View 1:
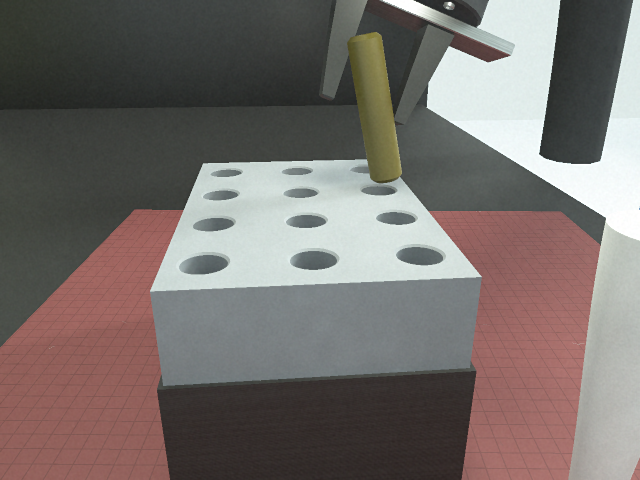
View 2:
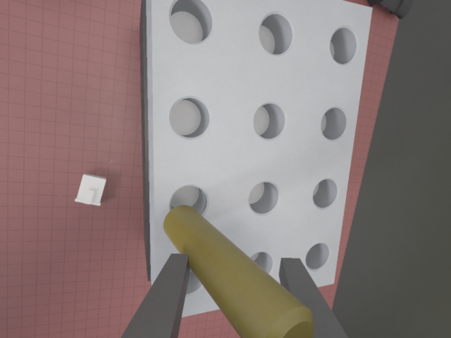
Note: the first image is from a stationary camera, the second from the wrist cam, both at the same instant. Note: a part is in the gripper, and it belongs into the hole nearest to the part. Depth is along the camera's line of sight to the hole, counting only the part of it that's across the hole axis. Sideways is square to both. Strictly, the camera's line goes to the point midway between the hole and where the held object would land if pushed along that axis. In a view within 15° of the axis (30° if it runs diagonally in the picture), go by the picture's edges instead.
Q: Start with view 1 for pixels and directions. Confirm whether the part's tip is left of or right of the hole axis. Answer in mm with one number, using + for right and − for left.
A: 3.8
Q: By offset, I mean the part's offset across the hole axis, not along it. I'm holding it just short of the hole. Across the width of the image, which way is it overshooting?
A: To the right.
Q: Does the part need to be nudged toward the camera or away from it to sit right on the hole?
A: Toward it
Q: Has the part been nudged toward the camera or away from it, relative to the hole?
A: Away from it
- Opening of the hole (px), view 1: (378,189)
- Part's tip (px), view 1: (386,179)
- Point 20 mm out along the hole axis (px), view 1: (380,149)
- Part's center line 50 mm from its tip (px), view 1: (370,77)
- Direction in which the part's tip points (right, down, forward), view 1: [0.20, 0.91, 0.36]
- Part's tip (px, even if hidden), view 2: (179,220)
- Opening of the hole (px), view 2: (189,204)
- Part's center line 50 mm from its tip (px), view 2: (244,291)
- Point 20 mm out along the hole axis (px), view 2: (200,221)
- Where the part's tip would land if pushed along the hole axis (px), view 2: (178,217)
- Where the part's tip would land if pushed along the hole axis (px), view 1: (386,185)
